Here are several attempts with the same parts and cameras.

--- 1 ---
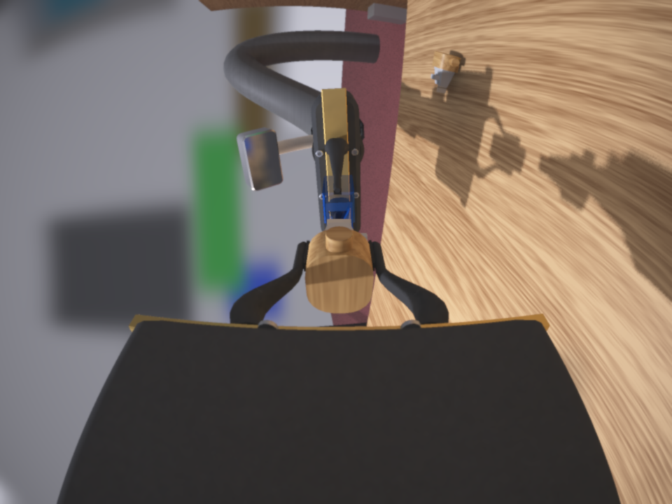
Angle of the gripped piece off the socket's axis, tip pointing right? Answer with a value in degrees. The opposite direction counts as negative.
0

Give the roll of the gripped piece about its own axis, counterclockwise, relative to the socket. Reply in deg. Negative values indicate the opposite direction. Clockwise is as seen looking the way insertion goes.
-2

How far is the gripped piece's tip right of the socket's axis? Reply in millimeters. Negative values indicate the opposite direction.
0.0

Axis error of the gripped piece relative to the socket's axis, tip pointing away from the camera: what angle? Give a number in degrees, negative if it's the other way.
0
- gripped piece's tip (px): (339, 224)

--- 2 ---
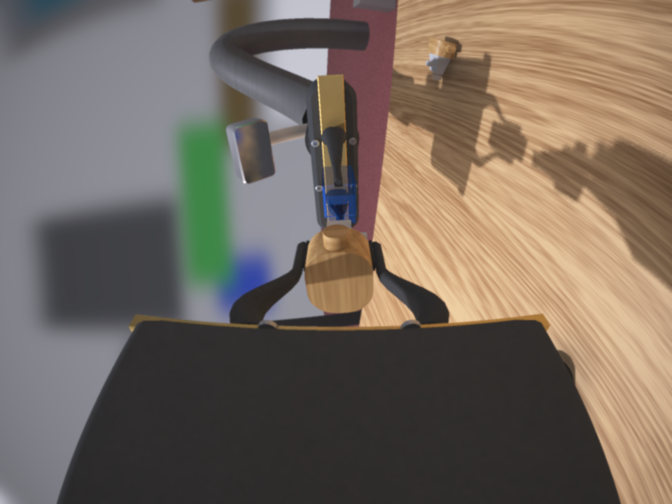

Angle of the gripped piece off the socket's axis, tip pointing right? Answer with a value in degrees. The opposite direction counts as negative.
2

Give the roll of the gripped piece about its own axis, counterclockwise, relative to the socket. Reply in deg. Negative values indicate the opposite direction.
1

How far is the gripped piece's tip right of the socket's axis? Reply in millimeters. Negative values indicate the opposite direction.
-1.6

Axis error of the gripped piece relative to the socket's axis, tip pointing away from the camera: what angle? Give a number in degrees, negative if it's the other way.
4
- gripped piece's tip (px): (339, 226)

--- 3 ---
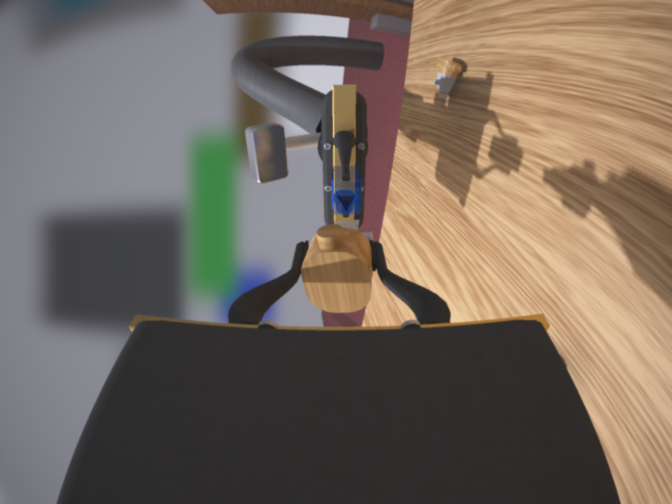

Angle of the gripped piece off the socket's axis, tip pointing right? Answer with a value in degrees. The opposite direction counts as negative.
7

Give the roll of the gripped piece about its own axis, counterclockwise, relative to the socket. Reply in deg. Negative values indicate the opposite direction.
9

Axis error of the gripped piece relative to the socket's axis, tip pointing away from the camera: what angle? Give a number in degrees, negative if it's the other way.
1
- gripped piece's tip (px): (348, 226)
